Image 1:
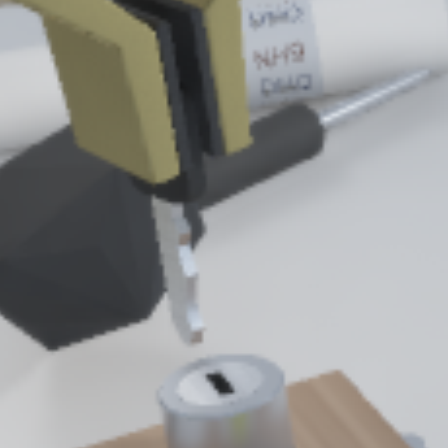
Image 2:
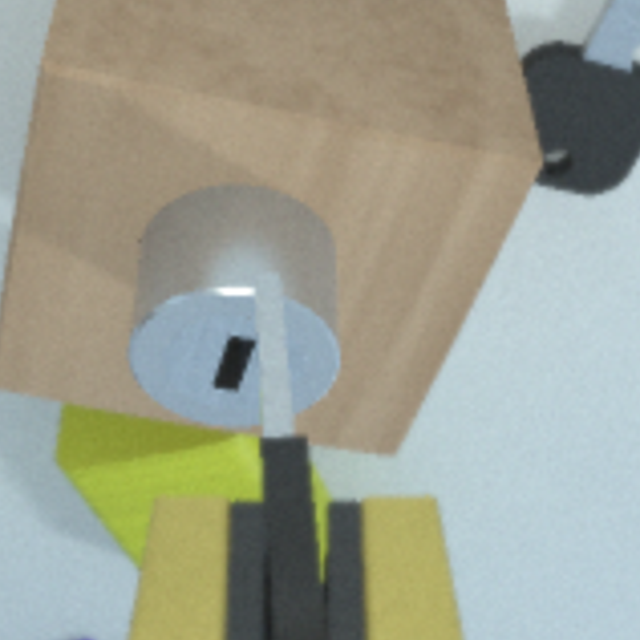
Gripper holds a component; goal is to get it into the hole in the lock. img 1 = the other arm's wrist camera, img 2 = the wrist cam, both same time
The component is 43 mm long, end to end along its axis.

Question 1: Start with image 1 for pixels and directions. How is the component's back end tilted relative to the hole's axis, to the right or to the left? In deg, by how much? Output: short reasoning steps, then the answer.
Tip at (192, 342)
20 mm back along its center line: (172, 222)
If it were straight, that would be at (172, 228)
The difference has a component of 1.6 px to the right
At about 6.53 px/mm, that's 1.6 / 6.53 = 0.2 mm
Its back end leans asin(0.2 / 20) = 1° that way, so its tip points to the left
Answer: 1° right
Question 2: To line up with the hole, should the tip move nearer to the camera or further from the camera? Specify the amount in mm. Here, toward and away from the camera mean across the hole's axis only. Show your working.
Image 1: tip at (192, 342), hole at (220, 383)
Image 2: tip at (265, 283), hole at (233, 363)
Let g be the gap along the axis, d the offset away from image 1's camera, and s the offset to the right in image 1
s ≈ -3.1 mm
In image 1 it looks 7.2 mm out along the axis: 0.88 g + 0.48 d = 7.2
In image 2 it looks -7.0 mm out along the axis: 0.75 g - 0.59 d + 0.28 s = -7.0
Solving: g = 1.5 mm, d = 12.3 mm
Answer: 12.3 mm nearer
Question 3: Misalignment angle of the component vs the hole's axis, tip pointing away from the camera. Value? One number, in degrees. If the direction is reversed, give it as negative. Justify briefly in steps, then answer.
Tip at (192, 342)
20 mm back along its center line: (172, 222)
If it were straight, that would be at (172, 228)
The difference has a component of 6.0 px further from the camera
At about 2.71 px/mm, that's 6.0 / 2.71 = 2.2 mm
Its back end leans asin(2.2 / 20) = 6° that way, so its tip points nearer to the camera
Answer: -6
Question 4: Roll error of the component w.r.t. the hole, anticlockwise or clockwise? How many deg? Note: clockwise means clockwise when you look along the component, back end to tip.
15° anticlockwise
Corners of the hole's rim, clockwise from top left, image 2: (229, 334), (257, 339), (238, 391), (211, 387)
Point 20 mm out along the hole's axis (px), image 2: (227, 543)
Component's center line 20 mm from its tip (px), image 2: (279, 456)
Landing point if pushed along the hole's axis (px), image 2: (266, 270)
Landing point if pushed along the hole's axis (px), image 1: (194, 350)
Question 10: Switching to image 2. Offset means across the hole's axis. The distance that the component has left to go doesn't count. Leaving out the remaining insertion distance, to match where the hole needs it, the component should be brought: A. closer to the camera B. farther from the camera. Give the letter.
B
